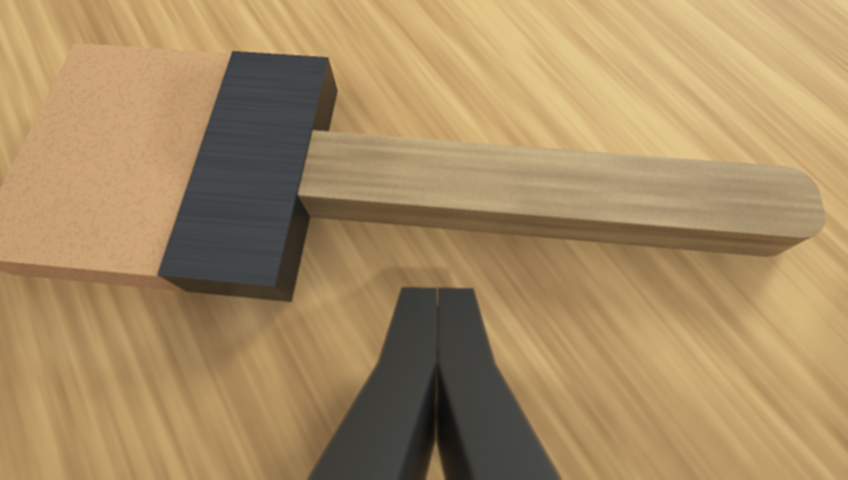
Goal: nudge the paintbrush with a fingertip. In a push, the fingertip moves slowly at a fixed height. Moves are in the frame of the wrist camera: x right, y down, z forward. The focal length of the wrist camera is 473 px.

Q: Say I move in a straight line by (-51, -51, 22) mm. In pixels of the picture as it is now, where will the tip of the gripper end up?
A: (240, 115)

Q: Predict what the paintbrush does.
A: It slides along with almost no turn.

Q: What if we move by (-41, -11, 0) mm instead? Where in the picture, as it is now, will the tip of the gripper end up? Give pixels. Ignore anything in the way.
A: (248, 270)

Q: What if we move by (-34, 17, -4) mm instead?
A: (275, 411)

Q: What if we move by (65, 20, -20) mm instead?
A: (814, 461)

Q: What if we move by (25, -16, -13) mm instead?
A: (571, 250)

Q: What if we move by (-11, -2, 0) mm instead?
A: (384, 313)

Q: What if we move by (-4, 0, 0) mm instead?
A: (416, 324)
